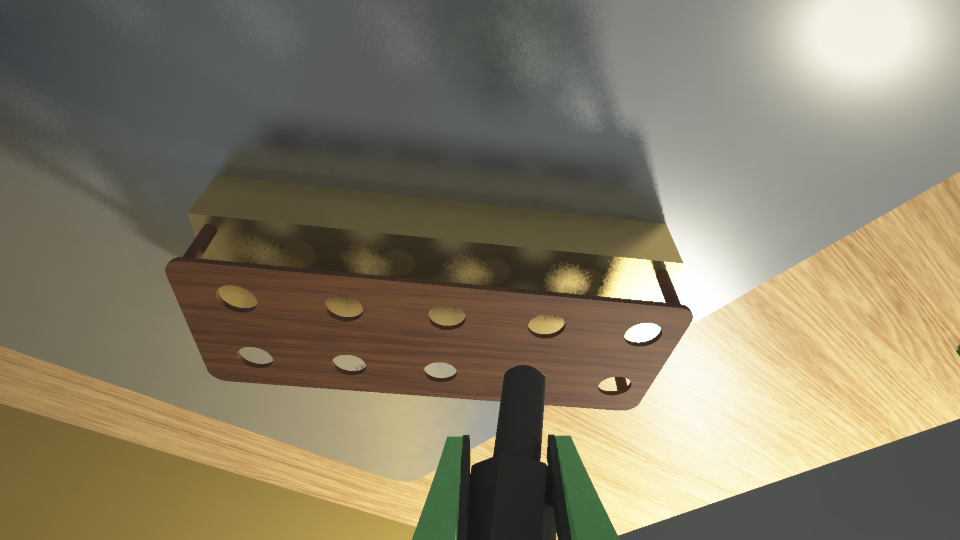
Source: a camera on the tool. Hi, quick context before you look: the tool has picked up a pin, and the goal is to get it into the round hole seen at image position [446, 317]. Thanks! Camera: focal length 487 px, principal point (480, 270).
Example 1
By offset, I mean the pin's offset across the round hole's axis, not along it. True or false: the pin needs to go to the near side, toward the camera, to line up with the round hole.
False
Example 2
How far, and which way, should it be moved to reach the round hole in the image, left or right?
25 mm left
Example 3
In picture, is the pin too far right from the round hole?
Yes
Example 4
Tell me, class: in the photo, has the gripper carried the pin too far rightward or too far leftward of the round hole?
It has carried it too far rightward.
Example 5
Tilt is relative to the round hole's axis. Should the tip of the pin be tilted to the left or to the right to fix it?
The tip should be tilted to the left.
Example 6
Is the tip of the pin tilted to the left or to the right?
The tip is tilted to the right.
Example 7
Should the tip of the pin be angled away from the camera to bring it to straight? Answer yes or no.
yes
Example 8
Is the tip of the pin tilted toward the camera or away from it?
toward
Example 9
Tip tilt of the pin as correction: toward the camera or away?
As correction, the tip should be tilted 2° away from the camera.
